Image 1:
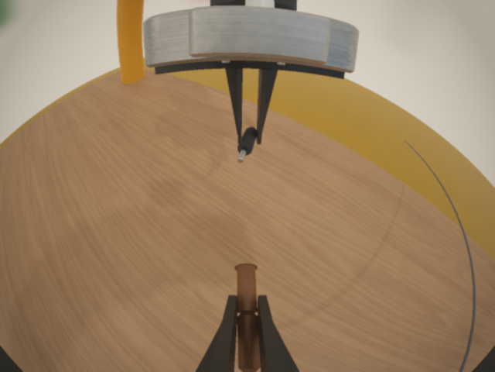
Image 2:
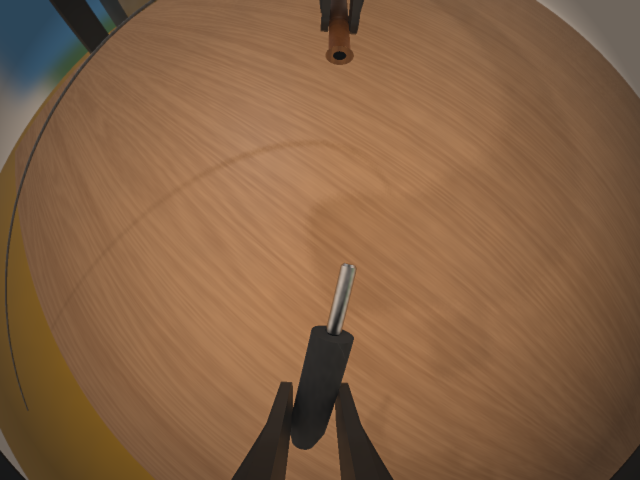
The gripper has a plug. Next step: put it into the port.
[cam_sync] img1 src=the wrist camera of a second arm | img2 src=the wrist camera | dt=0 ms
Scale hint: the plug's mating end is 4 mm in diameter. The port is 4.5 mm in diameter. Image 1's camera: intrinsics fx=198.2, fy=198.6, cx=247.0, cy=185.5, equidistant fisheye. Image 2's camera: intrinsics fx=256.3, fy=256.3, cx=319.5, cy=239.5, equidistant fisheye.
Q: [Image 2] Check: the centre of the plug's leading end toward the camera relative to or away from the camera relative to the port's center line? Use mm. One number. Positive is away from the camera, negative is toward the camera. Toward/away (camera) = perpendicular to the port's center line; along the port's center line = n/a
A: -3.6
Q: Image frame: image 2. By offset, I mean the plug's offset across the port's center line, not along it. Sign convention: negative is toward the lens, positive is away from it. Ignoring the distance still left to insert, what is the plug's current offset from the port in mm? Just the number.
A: -3.6
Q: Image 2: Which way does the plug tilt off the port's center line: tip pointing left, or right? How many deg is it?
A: 11° right
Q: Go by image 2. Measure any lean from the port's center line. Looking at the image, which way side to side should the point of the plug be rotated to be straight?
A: Left
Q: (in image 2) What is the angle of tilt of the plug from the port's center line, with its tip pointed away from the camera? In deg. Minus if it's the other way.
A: -6
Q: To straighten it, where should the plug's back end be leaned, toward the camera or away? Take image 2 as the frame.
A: It should be leaned toward the camera.
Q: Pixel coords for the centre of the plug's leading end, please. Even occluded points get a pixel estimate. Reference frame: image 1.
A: [240, 160]
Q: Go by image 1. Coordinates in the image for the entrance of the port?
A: [246, 268]
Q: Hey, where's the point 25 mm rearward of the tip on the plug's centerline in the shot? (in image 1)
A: [246, 144]
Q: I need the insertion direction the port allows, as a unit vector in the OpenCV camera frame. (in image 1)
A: [0.03, 0.68, -0.73]
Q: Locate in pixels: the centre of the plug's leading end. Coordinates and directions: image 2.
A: [349, 264]
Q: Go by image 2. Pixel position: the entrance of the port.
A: [339, 55]
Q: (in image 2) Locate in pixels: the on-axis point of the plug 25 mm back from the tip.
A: [326, 357]
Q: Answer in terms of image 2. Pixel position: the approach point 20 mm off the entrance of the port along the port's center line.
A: [340, 98]
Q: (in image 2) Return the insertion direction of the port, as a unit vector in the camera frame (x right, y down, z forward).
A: [0.03, -0.99, 0.10]
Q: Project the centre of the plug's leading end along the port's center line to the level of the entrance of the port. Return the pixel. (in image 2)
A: [346, 48]
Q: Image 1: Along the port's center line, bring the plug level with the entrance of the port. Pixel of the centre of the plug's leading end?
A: [240, 264]
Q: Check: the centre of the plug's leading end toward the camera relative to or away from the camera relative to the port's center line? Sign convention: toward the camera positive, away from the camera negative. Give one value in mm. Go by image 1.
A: 3.9
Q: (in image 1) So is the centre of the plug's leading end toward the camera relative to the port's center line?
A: yes
